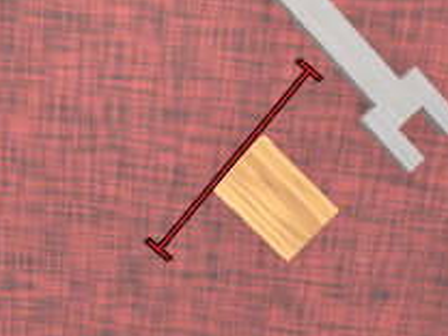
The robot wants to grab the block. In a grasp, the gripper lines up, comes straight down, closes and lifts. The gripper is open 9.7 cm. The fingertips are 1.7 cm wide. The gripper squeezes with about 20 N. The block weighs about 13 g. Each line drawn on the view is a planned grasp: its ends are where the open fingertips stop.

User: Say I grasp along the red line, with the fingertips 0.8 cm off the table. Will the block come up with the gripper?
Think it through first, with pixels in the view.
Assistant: Open fingertips: (158, 249) and (309, 69)
Way in: clear.
The fingers overlap it by 0.9 cm from their tips.
Width at the pads: 2.9 cm
Once gripped, the pads press on it head-on.
Weight: about 13 g
Center of mass: (274, 198), 2.0 cm horizontally from the middle of where it's gripped
The pads can hold that.
Answer: Yes
